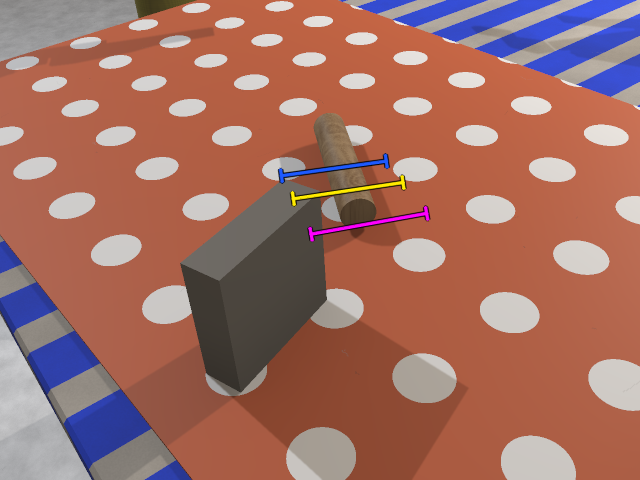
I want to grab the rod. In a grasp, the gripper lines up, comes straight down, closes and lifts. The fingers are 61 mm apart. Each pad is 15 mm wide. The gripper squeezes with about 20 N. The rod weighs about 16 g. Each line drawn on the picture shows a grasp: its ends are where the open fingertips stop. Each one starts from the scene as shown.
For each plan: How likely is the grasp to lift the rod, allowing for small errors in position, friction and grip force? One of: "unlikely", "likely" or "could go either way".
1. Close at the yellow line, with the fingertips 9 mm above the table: likely
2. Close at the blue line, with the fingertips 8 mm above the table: likely
